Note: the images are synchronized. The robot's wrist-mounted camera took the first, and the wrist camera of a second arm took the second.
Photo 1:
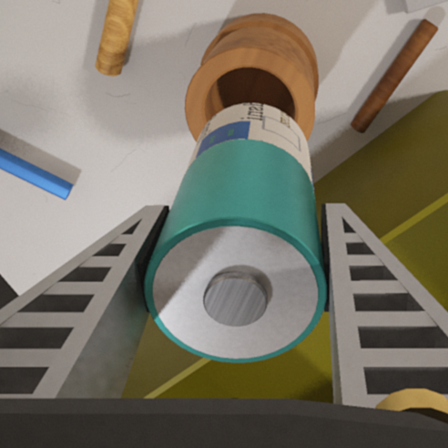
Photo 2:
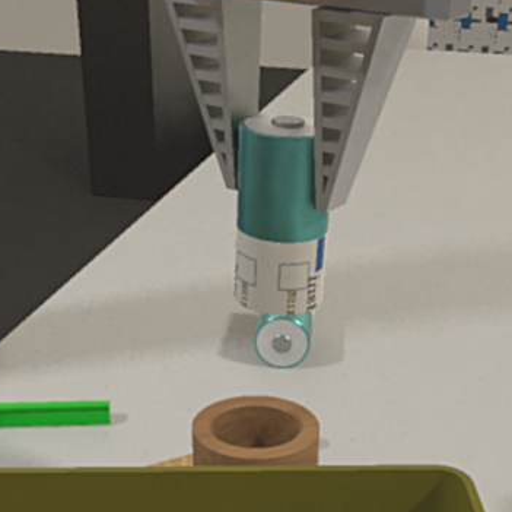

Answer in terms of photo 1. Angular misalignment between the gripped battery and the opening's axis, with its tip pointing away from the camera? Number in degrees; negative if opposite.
+1
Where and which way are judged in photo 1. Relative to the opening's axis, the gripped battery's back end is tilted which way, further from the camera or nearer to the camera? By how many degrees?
nearer, 1°
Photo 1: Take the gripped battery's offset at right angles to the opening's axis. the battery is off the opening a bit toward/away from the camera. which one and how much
toward, 5 mm
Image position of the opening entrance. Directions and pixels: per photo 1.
(249, 113)
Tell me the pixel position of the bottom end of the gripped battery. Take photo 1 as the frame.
(252, 156)
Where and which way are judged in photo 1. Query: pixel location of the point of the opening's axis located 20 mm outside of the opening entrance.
(242, 136)
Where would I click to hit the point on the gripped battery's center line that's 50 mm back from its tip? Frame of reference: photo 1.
(235, 297)
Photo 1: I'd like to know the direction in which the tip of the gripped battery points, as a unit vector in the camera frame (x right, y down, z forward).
[-0.02, -0.43, 0.90]
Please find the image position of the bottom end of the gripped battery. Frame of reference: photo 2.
(278, 297)
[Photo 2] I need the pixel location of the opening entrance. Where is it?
(255, 424)
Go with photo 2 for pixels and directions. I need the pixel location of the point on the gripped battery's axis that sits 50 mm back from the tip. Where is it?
(288, 124)
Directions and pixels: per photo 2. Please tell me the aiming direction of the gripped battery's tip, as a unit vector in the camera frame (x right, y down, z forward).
[-0.05, 0.84, 0.54]
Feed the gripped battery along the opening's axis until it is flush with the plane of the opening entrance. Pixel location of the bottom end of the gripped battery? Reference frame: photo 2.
(276, 424)
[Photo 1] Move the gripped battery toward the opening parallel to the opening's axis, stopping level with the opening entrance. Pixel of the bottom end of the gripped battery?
(265, 100)
